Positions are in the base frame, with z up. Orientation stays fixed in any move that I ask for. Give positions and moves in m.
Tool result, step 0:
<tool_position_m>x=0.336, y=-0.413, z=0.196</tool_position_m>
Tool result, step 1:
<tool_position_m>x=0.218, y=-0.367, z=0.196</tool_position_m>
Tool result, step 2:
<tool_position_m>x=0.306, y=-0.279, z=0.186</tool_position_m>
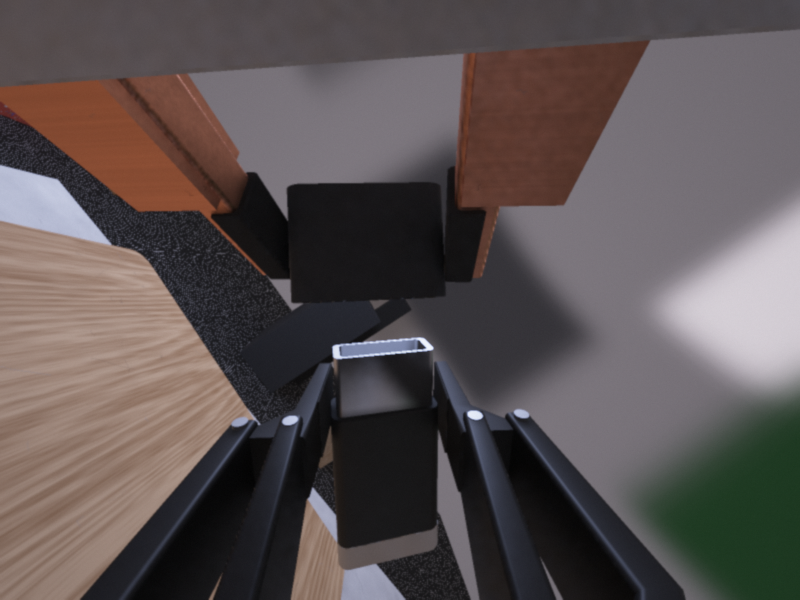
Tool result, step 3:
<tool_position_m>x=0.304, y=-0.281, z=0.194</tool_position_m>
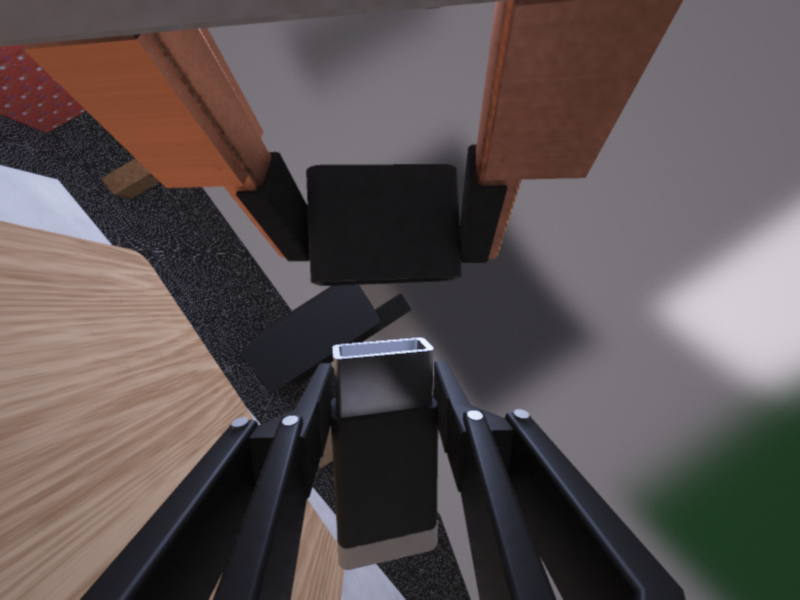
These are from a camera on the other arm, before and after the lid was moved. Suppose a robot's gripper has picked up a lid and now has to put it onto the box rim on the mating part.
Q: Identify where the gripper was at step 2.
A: x=0.306, y=-0.279, z=0.186
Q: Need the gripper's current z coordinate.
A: 0.194
